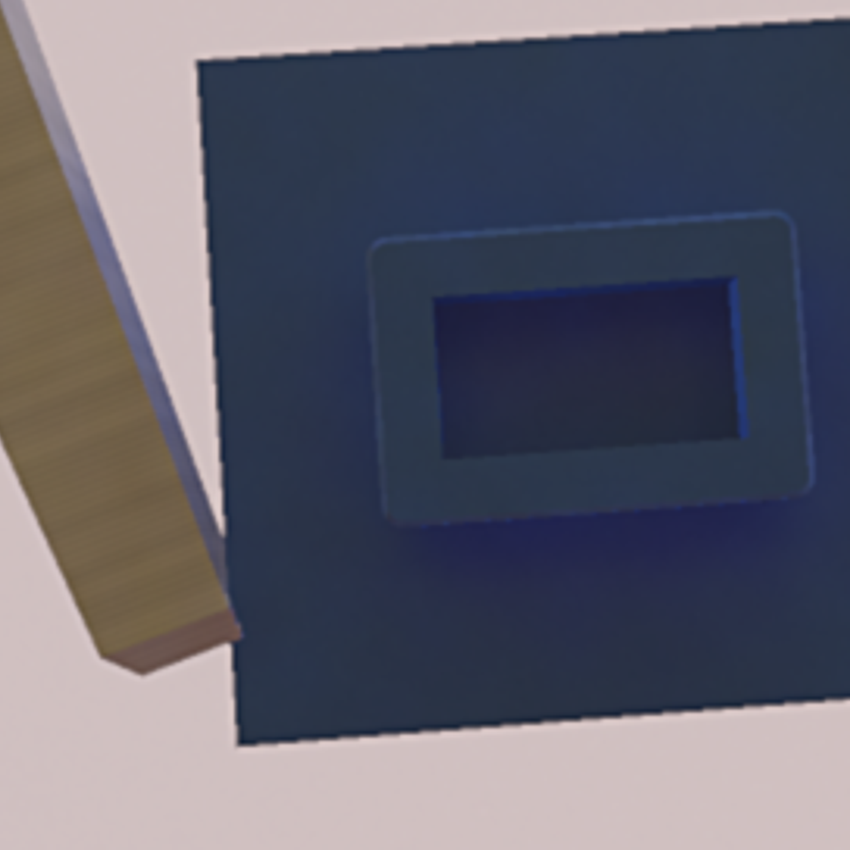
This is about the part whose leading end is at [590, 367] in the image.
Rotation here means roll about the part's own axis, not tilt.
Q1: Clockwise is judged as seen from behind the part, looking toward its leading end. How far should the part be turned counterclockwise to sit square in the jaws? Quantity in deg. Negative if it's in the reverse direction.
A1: -17
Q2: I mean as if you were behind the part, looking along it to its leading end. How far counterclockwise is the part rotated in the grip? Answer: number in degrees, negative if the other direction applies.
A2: +17
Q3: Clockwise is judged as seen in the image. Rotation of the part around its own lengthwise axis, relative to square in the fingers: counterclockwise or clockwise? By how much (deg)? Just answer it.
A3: 17 degrees clockwise
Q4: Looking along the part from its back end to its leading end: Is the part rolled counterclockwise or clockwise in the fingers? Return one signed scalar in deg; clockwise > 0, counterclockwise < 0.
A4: -17
